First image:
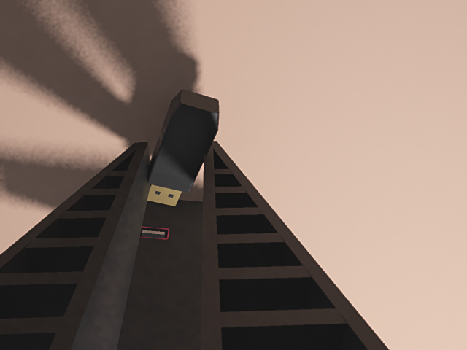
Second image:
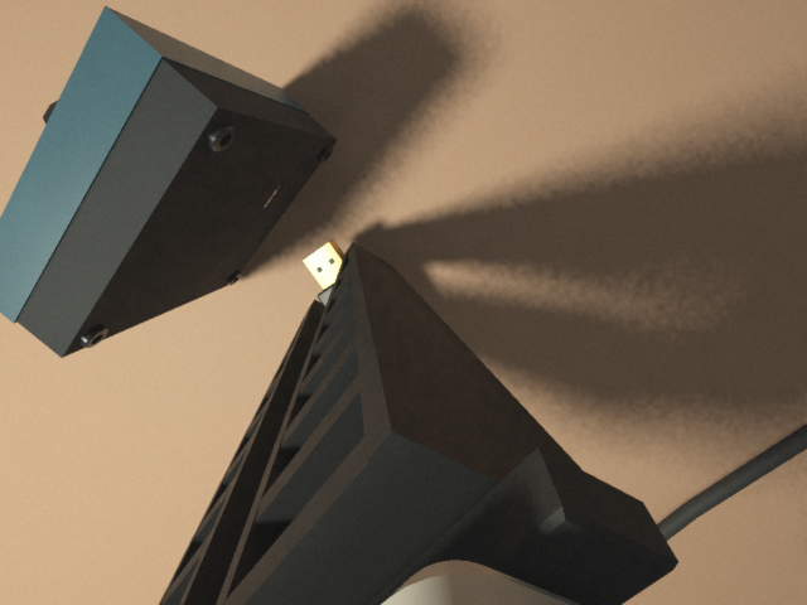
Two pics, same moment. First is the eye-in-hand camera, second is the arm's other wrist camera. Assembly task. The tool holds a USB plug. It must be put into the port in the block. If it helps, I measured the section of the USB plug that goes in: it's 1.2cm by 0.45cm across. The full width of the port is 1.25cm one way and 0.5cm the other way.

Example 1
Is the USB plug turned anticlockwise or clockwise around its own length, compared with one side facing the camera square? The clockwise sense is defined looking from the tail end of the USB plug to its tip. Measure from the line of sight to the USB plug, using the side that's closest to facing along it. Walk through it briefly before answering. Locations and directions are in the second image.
Across its tip, its midline runs from [304, 259] to [331, 239]
Square to the camera, that would run from [302, 259] to [332, 239]
So it's rolled about 25° anticlockwise
Answer: Anticlockwise

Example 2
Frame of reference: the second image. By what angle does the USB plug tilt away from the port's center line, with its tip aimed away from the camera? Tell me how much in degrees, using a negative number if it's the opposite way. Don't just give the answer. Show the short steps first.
If it were straight, the USB plug would be seen about 81° from end-on
It's seen about 87° from end-on
Its tail end leans 87 - 81 = 6° further from the camera, so its tip points nearer to the camera
Answer: -6

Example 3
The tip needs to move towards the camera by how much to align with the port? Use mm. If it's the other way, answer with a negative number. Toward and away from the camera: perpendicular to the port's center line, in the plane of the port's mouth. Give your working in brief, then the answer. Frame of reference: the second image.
The second image: tip at [317, 249], port at [272, 198]
The first image: tip at [160, 199], port at [153, 232]
Let g be the gap along the axis, d the offset away from the second image's camera, and s the offset downward in the second image
s ≈ 2.9 mm
In the second image it looks 20.9 mm out along the axis: 0.96 g + 0.29 d = 20.9
In the first image it looks 13.1 mm out along the axis: 0.6 g + 0.7 d - 0.39 s = 13.1
Solving: g = 21.1 mm, d = 2.3 mm
Answer: +2.3

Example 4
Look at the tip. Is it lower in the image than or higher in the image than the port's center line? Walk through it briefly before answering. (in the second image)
Tip at [317, 249], port at [272, 198]
Gap along the axis ≈ 21.2 mm
Pushed straight in, it lands at [268, 206]
Its miss has a component of 8.9 px toward the bottom of the picture
Scale that way ≈ 3.08 px/mm
Offset = 8.9 / 3.08 = 2.9 mm
Answer: Lower

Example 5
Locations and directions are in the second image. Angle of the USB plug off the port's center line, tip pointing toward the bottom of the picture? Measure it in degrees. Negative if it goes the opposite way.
-14

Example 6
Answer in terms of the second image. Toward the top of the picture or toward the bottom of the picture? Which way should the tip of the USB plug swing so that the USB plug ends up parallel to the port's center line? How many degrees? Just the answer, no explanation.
Down, 14 degrees
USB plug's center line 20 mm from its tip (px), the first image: [174, 164]
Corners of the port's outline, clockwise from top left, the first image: [139, 227], [168, 229], [167, 238], [137, 236]
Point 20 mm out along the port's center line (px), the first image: [152, 202]
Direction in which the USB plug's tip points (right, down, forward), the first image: [-0.36, 0.67, 0.65]
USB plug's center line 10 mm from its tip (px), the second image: [335, 274]
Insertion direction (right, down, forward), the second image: [-0.75, -0.66, -0.06]
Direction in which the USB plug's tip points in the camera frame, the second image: [-0.56, -0.81, -0.16]
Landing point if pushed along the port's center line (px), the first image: [161, 231]
